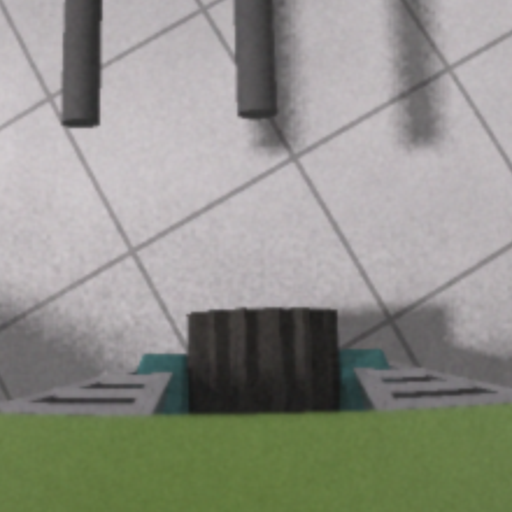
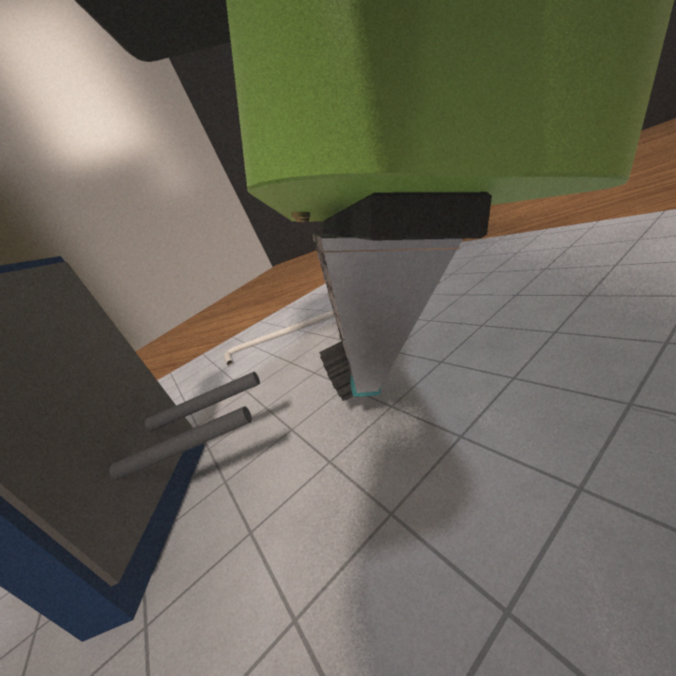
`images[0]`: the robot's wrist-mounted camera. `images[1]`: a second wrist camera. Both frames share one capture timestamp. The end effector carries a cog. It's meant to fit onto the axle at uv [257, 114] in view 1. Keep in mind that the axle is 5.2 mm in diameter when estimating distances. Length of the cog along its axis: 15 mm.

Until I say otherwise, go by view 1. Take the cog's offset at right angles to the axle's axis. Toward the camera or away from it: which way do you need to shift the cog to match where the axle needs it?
Toward

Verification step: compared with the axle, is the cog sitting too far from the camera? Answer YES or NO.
YES

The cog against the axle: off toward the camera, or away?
away

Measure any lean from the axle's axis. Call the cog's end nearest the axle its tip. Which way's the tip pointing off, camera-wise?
Away from the camera.

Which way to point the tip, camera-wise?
Toward the camera.
